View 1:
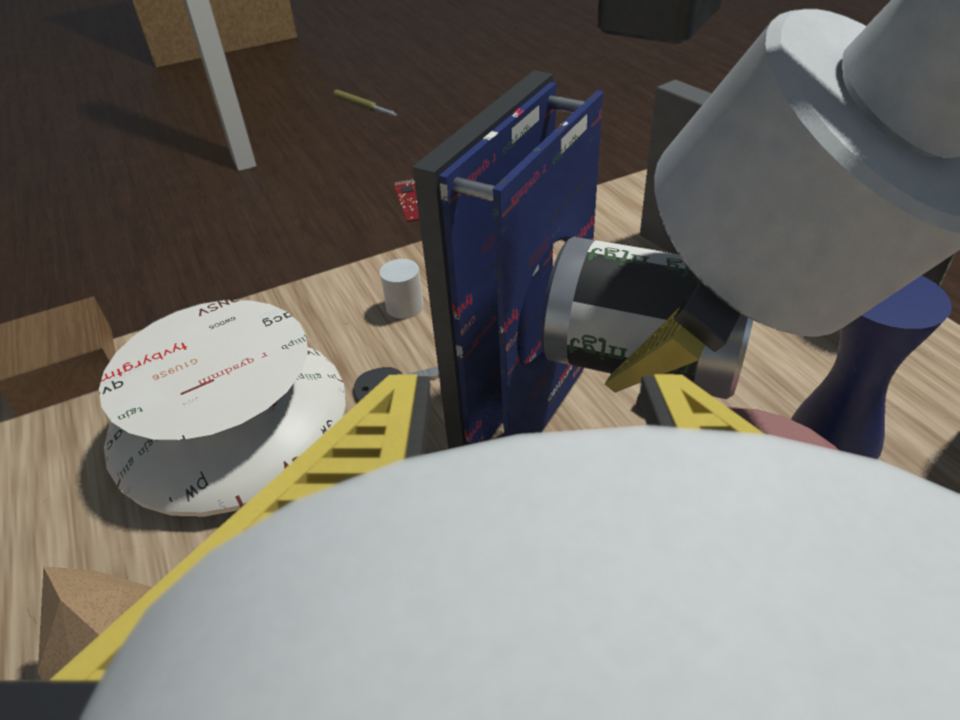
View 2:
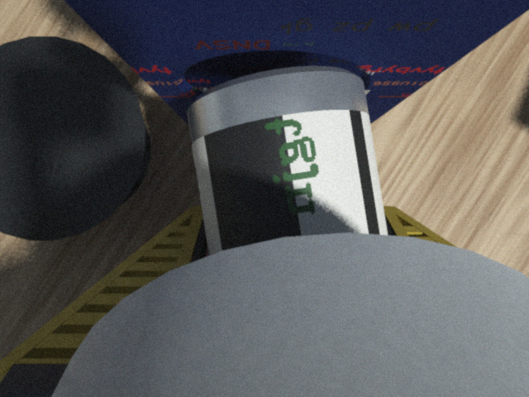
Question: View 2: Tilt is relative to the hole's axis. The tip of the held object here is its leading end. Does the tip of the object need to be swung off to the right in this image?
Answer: Yes.
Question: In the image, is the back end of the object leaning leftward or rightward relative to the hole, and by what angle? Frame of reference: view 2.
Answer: Rightward, 9.0°
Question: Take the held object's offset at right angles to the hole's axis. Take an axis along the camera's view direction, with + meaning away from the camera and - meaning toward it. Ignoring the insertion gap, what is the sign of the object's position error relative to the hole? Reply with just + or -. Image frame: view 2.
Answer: -
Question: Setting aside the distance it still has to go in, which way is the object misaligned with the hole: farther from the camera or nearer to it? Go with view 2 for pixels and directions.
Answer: Nearer
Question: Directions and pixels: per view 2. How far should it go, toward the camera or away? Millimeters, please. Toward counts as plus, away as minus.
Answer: -4.3 mm
